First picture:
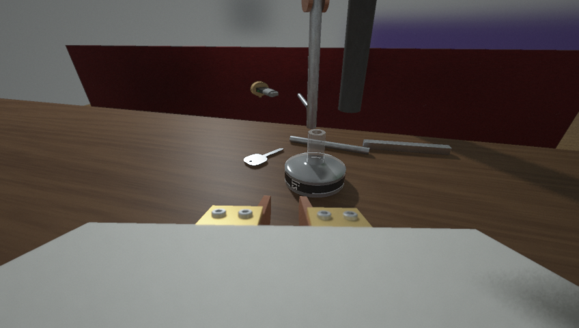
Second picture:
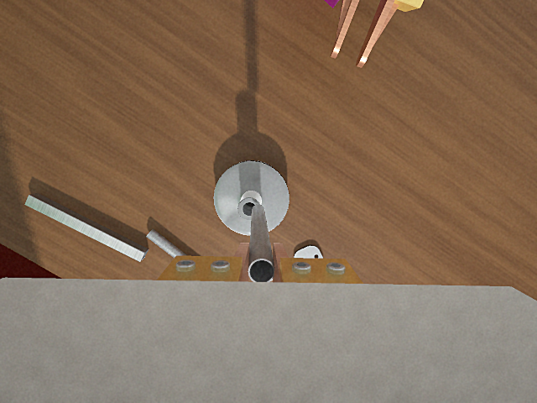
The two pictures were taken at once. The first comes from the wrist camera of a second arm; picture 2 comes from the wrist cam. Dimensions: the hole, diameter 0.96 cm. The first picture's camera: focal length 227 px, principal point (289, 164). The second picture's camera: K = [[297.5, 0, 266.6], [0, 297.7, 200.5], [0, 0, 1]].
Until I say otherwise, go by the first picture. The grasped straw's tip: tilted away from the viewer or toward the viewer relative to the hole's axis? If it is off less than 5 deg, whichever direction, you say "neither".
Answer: neither
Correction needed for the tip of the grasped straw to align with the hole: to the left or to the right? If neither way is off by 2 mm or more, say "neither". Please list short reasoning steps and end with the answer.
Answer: Tip at (311, 127), hole at (317, 132)
Gap along the axis ≈ 5.6 mm
Pushed straight in, it lands at (311, 132)
Its miss has a component of 5.9 px to the left
Scale that way ≈ 1.08 px/mm
Offset = 5.9 / 1.08 = 5.5 mm
Answer: right
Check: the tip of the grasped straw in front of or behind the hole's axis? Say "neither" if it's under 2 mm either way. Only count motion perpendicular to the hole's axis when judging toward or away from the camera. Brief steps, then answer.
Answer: The first picture: tip at (311, 127), hole at (317, 132)
The second picture: tip at (258, 210), hole at (249, 209)
Let g be the gap along the axis, d the offset away from the first picture's camera, and s the offset to the right in the first picture
s ≈ -5.5 mm
In the first picture it looks 4.2 mm out along the axis: 0.93 g + 0.36 d = 4.2
In the second picture it looks -0.2 mm out along the axis: 0.22 g + 0.95 d - 0.21 s = -0.2
Solving: g = 5.6 mm, d = -2.7 mm
Answer: in front
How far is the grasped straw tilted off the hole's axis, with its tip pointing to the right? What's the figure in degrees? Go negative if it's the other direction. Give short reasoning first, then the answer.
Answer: Tip at (311, 127)
50 mm back along its center line: (313, 68)
If it were straight, that would be at (314, 68)
The difference has a component of 0.6 px to the left
At about 1.25 px/mm, that's 0.6 / 1.25 = 0.5 mm
Its back end leans asin(0.5 / 50) = 1° that way, so its tip points to the right
Answer: 1
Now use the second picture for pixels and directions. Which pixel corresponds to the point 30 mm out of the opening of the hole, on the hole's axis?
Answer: (247, 220)
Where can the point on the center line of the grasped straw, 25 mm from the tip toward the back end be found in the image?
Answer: (258, 218)
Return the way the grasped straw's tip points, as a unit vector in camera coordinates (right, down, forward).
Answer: [-0.04, -0.15, 0.99]
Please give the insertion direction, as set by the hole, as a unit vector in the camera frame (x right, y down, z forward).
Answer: [-0.01, -0.19, 0.98]
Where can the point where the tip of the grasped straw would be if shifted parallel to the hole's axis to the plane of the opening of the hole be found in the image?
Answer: (258, 208)
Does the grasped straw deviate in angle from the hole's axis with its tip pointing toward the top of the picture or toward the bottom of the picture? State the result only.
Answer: down
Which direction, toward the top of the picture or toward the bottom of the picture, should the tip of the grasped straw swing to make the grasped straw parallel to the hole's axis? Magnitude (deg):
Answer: 2 deg up
